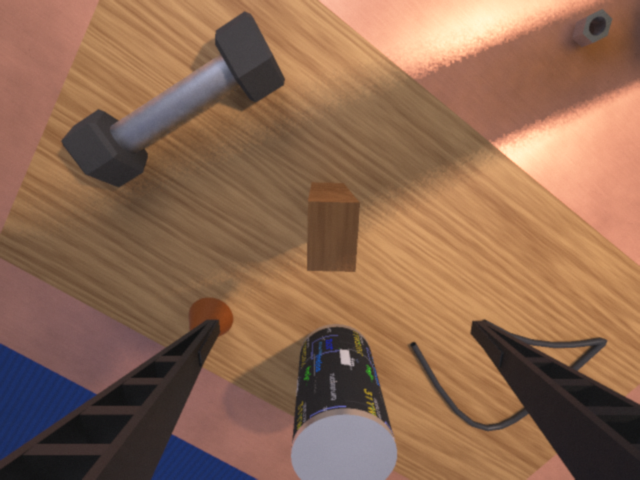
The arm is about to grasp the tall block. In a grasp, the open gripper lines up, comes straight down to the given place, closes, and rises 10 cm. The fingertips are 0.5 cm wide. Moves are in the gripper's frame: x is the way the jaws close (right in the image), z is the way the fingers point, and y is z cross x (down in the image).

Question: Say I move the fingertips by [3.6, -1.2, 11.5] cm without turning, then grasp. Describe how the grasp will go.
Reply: A finger hits the tall block on the way in.

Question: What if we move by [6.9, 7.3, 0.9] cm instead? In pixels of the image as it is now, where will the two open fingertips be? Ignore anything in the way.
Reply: [398, 463] and [592, 463]

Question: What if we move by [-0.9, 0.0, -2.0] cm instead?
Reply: [164, 367] and [474, 368]

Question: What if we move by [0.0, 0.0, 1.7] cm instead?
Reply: [233, 301] and [449, 302]

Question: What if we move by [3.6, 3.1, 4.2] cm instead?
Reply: [322, 333] and [491, 334]

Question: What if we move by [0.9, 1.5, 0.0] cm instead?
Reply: [248, 363] and [489, 364]

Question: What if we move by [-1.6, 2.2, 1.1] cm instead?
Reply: [192, 358] and [408, 358]

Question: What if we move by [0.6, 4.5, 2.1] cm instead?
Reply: [256, 389] and [446, 389]

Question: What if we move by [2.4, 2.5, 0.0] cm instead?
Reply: [291, 388] and [525, 388]
